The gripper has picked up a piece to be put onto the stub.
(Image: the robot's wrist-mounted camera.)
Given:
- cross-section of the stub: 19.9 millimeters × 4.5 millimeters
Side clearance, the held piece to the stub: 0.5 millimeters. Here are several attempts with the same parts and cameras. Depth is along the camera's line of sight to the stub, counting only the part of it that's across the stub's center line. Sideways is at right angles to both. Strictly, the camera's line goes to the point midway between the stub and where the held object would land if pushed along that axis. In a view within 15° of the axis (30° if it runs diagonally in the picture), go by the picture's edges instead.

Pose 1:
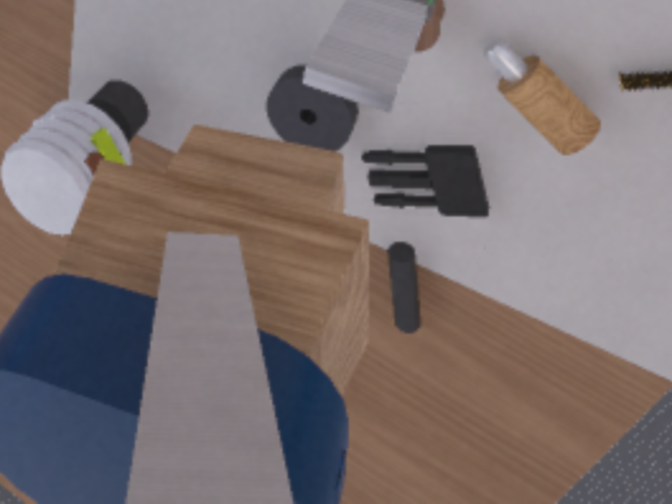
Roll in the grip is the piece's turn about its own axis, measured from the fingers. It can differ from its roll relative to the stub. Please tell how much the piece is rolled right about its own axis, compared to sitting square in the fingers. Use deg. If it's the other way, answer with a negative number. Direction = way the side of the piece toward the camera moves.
-9
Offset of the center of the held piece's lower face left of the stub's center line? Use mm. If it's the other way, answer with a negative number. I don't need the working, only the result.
7.0
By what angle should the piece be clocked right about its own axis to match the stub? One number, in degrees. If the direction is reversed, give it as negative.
9
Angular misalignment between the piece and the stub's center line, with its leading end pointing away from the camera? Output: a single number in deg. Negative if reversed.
-2
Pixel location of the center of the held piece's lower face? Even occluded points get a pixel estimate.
[267, 165]
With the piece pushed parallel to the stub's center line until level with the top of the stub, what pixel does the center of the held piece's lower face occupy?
[313, 83]

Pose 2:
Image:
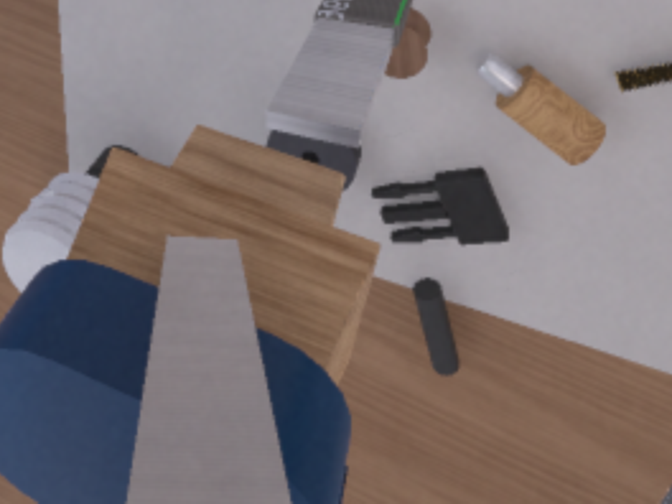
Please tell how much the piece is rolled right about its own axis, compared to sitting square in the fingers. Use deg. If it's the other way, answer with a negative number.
1
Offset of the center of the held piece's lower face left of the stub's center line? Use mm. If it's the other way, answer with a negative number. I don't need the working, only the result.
4.6
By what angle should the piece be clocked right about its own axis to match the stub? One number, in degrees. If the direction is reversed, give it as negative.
-9
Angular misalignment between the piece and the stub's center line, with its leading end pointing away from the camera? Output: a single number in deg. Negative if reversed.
1
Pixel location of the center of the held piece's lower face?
[264, 175]
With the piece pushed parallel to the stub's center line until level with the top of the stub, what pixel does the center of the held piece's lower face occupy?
[289, 123]

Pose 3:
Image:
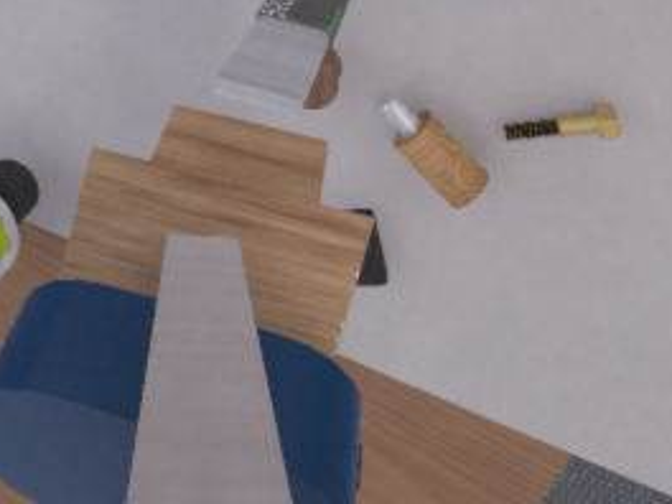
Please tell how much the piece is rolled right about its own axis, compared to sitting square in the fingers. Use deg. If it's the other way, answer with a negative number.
1
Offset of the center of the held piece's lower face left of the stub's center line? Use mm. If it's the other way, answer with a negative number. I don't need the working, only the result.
-2.9
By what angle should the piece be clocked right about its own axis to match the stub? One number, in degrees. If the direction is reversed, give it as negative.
0
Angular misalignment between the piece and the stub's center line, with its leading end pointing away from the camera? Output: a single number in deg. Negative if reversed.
-14
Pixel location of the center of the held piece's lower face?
[246, 147]
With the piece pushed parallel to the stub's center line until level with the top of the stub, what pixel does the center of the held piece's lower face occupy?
[275, 90]

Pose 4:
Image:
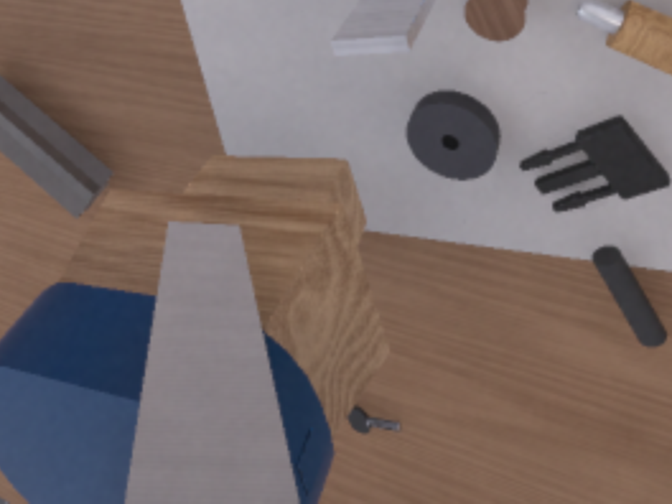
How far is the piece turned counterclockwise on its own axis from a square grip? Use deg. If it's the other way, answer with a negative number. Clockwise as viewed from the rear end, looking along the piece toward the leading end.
26
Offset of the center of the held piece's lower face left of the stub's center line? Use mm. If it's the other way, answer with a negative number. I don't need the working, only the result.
-0.4
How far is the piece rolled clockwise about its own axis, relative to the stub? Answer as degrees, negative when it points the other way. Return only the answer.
0
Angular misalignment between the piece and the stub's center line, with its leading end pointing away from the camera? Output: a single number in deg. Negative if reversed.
0
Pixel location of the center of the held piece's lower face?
[285, 187]
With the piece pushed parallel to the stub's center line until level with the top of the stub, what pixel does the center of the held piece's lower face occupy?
[370, 47]
